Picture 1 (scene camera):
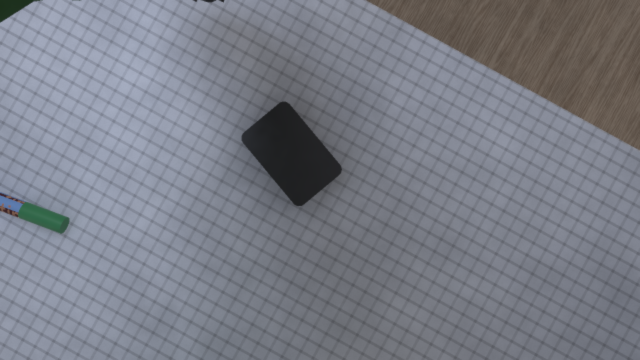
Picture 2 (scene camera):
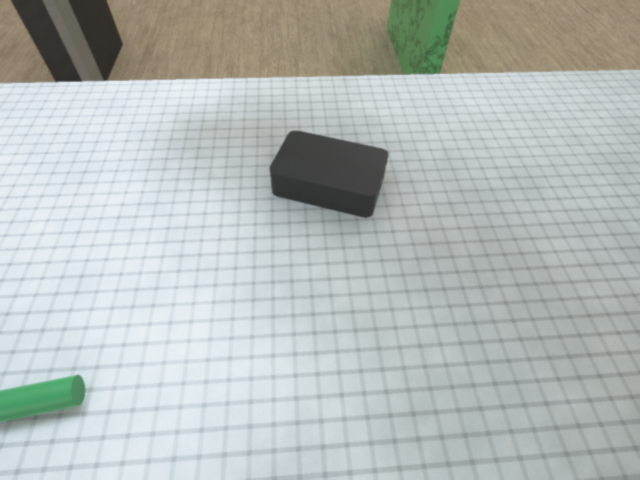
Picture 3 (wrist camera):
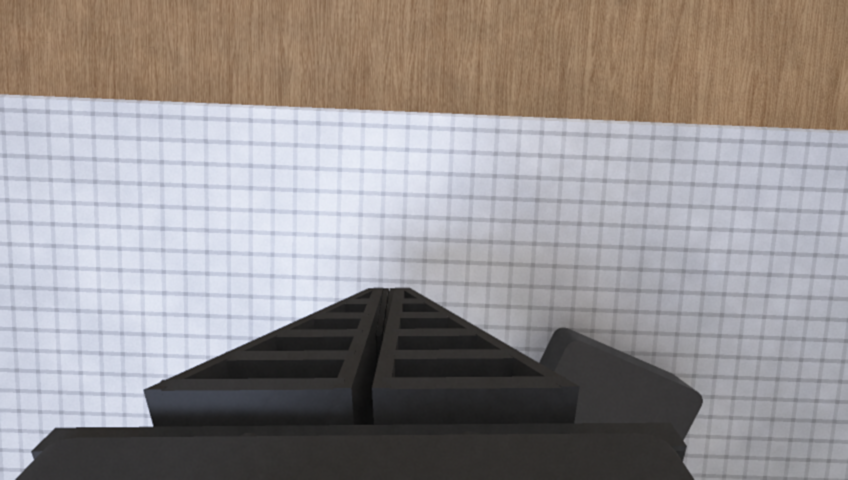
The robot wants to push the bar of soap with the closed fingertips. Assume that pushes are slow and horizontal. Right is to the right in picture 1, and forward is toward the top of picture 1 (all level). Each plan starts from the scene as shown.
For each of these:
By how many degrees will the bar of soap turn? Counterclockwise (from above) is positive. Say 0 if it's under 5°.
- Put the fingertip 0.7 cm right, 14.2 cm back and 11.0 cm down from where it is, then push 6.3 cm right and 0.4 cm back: 26
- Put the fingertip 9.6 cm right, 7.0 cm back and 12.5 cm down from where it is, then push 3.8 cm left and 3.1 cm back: 32
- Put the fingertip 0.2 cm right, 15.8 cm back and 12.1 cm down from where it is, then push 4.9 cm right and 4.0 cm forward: -23
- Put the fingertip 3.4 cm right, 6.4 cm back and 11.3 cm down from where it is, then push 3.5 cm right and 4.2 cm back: -13
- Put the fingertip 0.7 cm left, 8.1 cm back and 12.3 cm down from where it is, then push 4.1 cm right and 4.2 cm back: 16
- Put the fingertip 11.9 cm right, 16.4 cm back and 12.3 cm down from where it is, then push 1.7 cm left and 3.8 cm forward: 25
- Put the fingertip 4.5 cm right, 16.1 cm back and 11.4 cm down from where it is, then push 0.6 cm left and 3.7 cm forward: -17
